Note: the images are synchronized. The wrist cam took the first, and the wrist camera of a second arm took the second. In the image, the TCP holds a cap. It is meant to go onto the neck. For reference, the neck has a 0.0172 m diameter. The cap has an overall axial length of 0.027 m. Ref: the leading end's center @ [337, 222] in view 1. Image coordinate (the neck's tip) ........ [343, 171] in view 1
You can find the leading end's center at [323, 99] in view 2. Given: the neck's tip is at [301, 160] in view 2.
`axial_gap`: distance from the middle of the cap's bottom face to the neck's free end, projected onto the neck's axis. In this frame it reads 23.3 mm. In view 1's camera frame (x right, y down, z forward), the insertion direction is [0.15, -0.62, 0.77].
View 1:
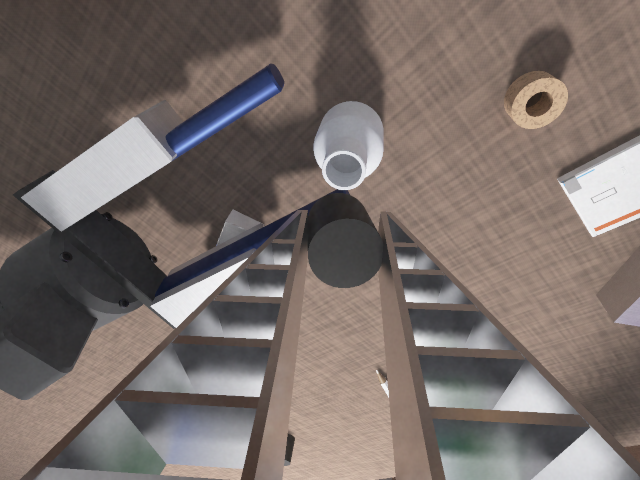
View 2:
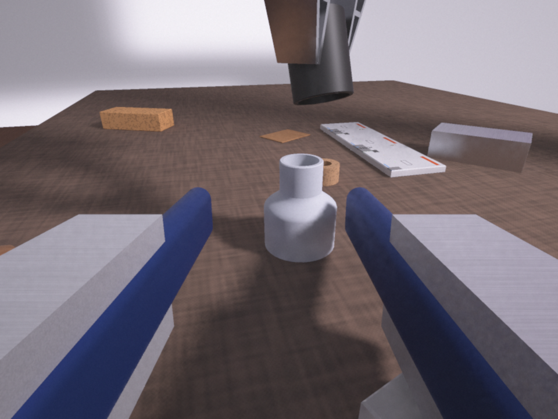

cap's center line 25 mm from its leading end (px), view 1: [345, 252]
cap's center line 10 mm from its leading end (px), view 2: [319, 69]
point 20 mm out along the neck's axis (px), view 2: [302, 107]
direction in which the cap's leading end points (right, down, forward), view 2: [0.15, 0.97, 0.16]
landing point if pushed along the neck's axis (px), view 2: [320, 162]
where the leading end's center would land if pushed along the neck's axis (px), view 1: [343, 188]
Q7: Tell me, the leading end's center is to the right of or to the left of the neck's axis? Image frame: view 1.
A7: right
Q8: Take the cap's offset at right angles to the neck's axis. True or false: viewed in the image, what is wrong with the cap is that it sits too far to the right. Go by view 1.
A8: True
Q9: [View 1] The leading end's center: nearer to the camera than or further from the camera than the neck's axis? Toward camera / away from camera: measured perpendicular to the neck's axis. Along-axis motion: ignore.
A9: further
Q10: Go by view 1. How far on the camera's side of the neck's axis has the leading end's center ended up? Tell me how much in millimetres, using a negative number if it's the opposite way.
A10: -7.6
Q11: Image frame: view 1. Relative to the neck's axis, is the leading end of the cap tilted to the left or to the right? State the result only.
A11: left
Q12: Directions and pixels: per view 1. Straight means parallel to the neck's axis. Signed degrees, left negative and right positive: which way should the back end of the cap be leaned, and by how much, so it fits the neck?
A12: -8.4°
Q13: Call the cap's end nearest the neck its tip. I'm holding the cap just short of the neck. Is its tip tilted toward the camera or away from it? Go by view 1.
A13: Away from the camera.
